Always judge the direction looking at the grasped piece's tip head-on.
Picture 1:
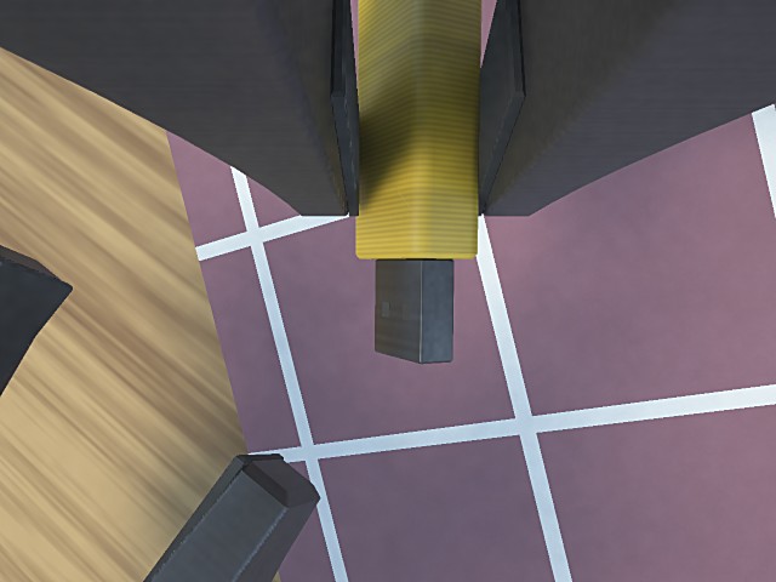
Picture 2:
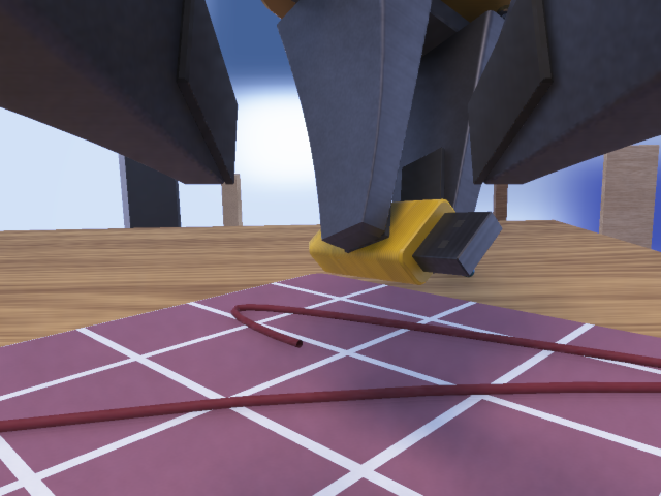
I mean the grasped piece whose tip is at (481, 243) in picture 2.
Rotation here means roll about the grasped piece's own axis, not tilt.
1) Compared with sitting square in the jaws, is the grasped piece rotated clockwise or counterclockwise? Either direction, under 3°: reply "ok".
clockwise
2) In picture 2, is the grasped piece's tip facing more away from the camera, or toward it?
toward
